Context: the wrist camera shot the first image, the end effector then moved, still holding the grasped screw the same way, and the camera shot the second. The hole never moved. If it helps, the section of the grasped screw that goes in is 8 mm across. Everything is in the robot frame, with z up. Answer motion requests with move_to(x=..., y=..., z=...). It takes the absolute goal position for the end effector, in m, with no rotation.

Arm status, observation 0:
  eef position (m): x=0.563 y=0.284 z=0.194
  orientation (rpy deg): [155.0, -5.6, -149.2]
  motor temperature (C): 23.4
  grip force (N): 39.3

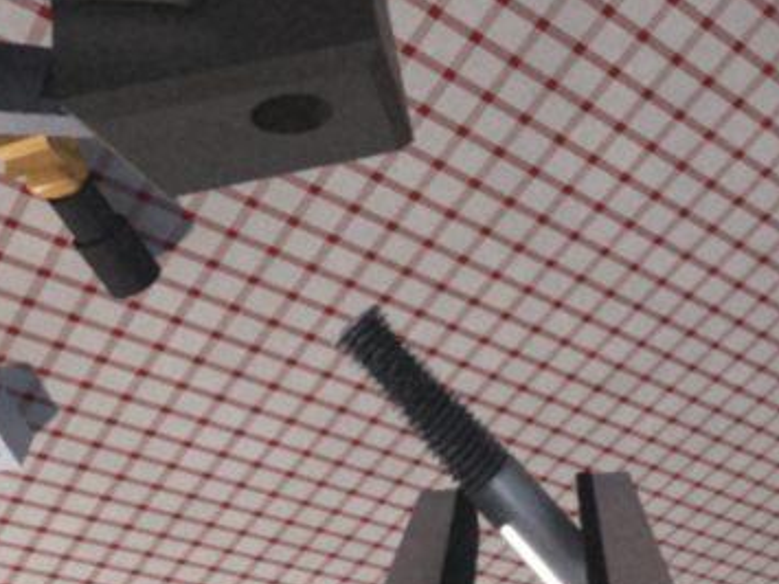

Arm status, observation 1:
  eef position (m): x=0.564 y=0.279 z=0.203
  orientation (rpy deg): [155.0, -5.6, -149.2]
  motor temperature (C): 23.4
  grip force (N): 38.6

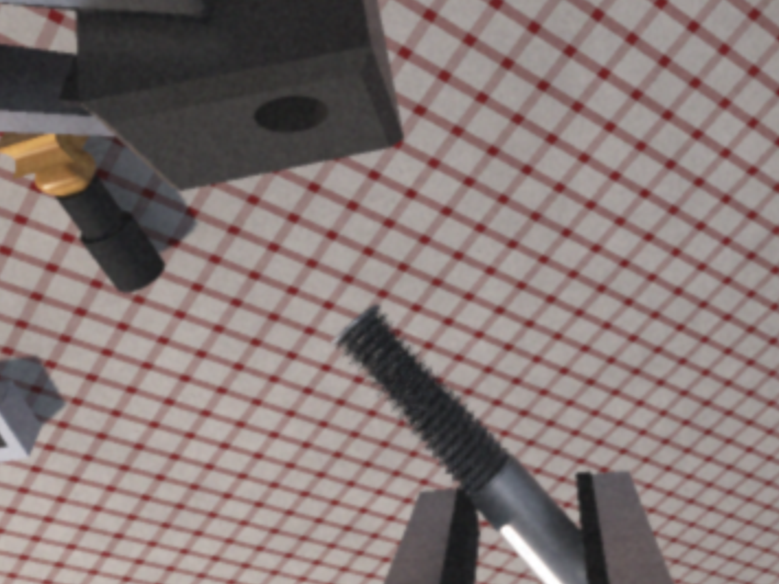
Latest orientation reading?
[155.0, -5.6, -149.2]
